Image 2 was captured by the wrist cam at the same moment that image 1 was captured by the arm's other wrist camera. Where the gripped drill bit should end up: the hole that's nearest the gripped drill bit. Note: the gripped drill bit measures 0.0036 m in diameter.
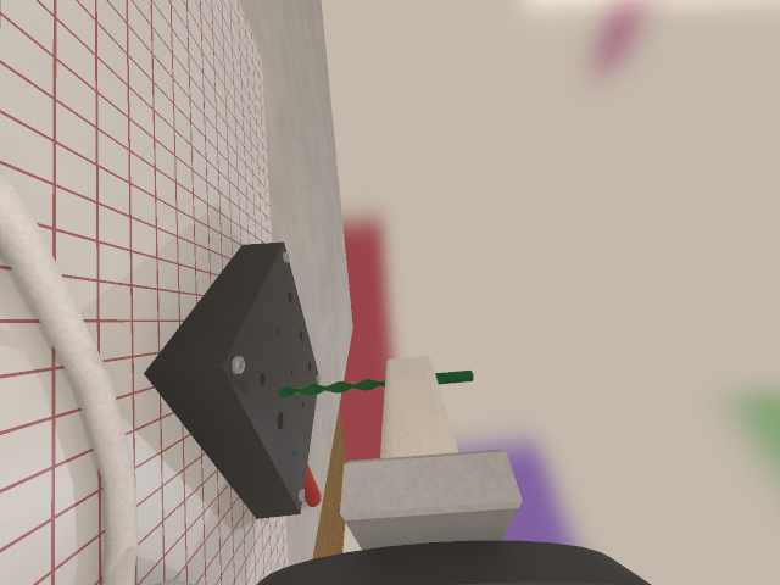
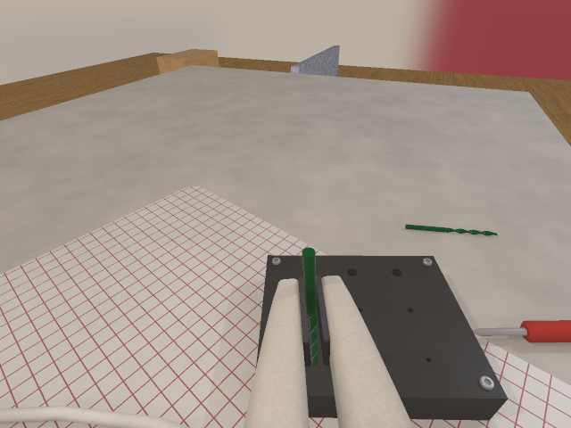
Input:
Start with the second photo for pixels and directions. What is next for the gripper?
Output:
Swing the gripped drill bit's back end 3° right and 3° farther from the camera, pivoting on its leading end. Move the gripped drill bit 1.2 mm left and 5.7 mm farther from the camera. Then guide it straight in.

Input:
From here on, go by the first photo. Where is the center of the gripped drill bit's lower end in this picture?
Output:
x=280, y=392

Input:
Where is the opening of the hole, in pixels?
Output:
x=262, y=379

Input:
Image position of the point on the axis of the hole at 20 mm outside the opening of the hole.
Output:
x=320, y=374

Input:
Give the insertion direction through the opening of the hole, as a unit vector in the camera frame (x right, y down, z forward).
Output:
[-1.00, 0.08, -0.05]

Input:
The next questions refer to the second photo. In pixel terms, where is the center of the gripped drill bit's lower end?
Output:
x=313, y=362

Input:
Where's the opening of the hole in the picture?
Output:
x=311, y=358

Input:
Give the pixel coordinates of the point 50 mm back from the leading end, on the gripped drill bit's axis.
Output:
x=310, y=282

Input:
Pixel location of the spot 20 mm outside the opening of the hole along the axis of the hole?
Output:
x=312, y=330

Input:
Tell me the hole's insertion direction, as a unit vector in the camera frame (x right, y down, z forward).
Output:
[0.01, 0.82, 0.58]

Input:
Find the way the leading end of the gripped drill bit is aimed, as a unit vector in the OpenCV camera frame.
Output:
[0.07, 0.78, 0.62]

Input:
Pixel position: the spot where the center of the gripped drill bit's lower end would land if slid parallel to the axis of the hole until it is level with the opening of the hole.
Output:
x=313, y=372

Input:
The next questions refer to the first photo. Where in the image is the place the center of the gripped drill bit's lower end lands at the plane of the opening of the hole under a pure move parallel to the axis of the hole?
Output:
x=258, y=394
